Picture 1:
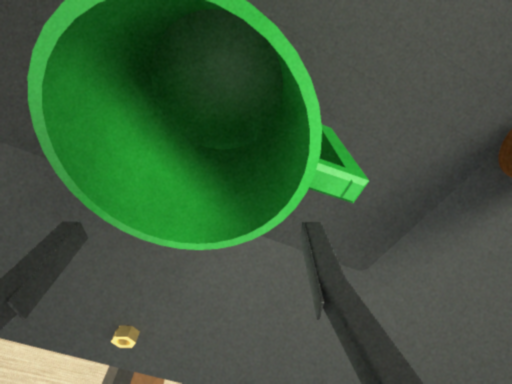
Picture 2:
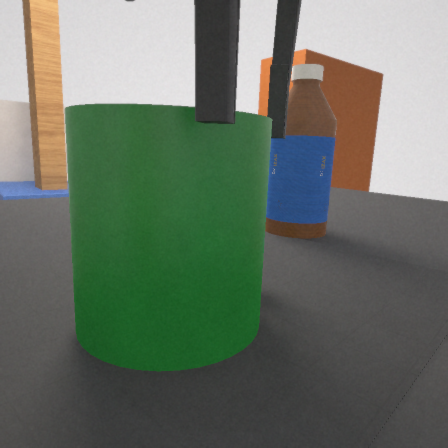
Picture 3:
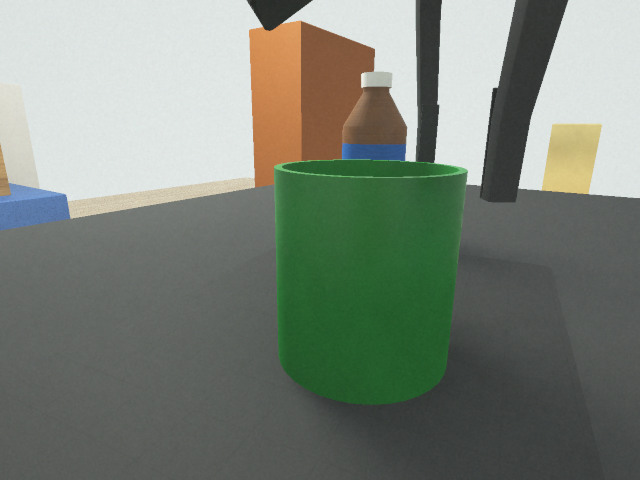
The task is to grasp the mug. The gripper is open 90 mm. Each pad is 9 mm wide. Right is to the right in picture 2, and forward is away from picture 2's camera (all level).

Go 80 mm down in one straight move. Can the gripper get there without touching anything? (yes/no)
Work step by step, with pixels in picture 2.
Path of the gripper's tip: [255, 132] to [245, 317]
Height above the table: 89 mm to 9 mm
After 71 mm, the body of the gripper hits the mug at [86, 115].
Answer: no
